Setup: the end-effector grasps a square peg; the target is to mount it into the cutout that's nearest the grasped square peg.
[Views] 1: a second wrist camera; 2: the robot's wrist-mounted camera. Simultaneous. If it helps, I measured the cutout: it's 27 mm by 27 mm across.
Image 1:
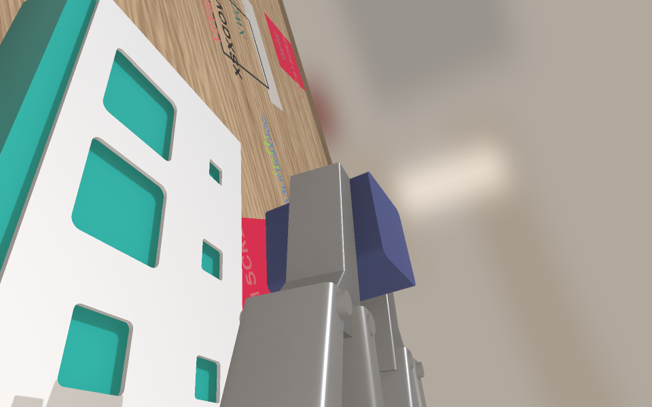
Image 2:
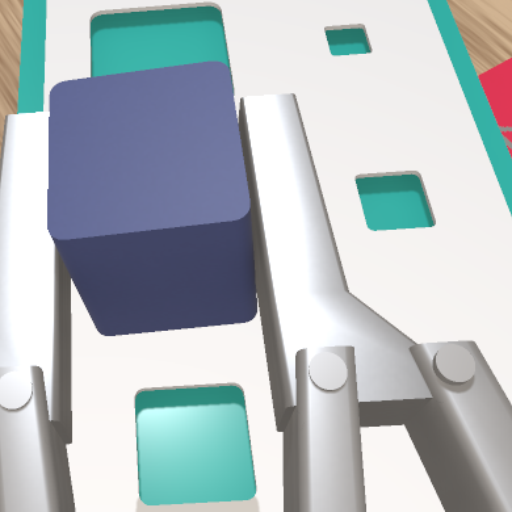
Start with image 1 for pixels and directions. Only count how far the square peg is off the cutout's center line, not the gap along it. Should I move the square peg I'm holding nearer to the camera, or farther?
I should move it nearer.

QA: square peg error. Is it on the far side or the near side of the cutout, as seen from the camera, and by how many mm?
Far side, 1.5 mm

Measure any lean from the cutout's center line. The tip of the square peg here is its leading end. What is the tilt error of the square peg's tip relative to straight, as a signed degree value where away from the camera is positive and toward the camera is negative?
+5°

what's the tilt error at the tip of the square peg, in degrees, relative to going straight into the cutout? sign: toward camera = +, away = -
-5°

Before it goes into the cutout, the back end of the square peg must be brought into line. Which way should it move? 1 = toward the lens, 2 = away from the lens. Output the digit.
2

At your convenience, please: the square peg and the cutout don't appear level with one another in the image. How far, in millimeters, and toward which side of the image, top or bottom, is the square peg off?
Toward the top, 9.0 mm

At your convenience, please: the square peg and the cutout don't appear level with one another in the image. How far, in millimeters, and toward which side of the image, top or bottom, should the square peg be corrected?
Toward the bottom, 9.0 mm
